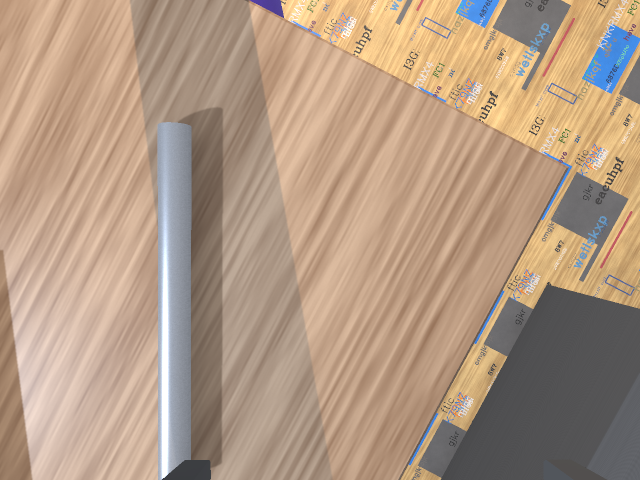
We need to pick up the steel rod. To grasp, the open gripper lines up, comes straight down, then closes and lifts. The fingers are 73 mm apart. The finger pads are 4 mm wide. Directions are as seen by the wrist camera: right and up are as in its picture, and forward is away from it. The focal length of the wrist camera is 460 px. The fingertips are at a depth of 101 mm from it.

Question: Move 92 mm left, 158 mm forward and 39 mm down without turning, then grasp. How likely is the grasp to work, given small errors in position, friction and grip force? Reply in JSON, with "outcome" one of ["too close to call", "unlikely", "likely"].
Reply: {"outcome": "too close to call"}

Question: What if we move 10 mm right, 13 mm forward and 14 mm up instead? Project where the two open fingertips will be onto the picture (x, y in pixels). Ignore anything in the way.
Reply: [262, 390] and [558, 389]

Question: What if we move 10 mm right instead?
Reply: [256, 470] and [589, 469]
